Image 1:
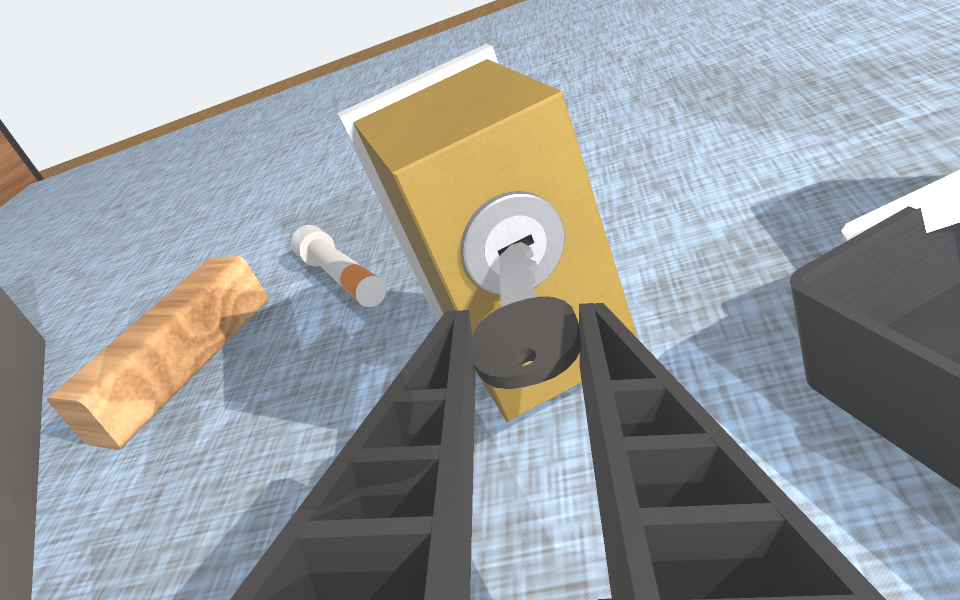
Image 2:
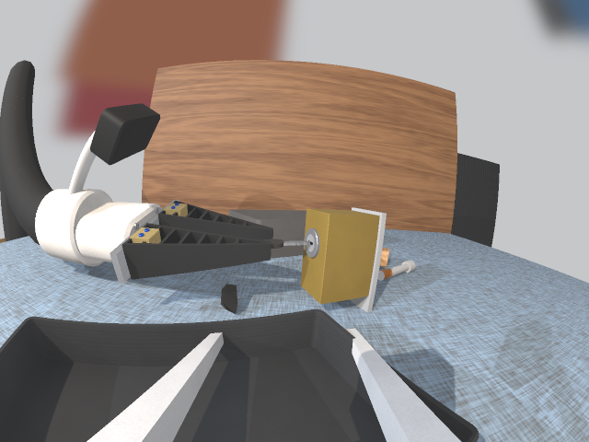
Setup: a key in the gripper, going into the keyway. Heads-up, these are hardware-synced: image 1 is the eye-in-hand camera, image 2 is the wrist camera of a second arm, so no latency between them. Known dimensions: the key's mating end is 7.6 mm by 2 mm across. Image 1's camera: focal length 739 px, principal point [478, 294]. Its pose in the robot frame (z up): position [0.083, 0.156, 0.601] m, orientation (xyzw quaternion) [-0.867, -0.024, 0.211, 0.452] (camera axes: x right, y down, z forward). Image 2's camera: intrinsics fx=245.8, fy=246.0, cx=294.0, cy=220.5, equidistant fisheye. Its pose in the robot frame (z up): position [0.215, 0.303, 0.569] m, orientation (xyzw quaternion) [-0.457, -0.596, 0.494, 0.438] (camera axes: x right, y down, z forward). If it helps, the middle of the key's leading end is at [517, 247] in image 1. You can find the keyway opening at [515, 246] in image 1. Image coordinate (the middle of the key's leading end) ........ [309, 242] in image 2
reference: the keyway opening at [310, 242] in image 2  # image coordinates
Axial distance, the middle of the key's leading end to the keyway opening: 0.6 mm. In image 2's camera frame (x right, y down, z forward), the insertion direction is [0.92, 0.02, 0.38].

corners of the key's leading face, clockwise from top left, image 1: [510, 245], [521, 242], [524, 249], [513, 252]
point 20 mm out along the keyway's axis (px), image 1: [554, 285]
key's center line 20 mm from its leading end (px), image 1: [522, 307]
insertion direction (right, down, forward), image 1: [-0.31, -0.41, 0.86]
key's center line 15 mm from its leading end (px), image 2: [290, 243]
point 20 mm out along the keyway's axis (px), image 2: [285, 243]
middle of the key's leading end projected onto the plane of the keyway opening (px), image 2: [310, 242]
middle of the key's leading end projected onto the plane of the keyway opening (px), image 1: [516, 246]
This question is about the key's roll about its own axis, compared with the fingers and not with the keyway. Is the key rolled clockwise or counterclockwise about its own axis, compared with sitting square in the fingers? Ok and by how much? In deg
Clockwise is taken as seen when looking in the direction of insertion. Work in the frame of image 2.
15° counterclockwise
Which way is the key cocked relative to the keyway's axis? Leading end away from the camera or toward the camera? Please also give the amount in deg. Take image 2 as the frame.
21° toward
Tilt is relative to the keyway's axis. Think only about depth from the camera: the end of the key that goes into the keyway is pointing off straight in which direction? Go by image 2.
Toward the camera
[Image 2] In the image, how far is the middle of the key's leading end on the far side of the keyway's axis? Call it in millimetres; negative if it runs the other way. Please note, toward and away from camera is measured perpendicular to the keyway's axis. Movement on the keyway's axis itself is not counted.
-0.1
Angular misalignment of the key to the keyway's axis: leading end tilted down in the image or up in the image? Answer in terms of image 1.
up
